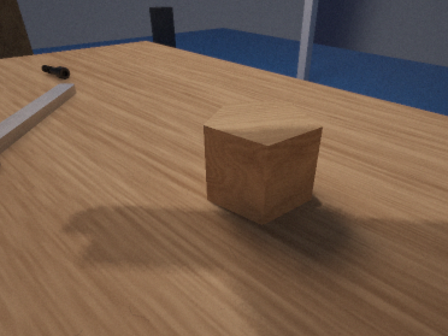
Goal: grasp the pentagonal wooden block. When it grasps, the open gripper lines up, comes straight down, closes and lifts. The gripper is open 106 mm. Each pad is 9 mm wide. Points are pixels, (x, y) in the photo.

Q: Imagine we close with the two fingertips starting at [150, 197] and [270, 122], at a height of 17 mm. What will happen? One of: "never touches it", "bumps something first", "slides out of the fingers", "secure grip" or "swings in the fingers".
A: slides out of the fingers
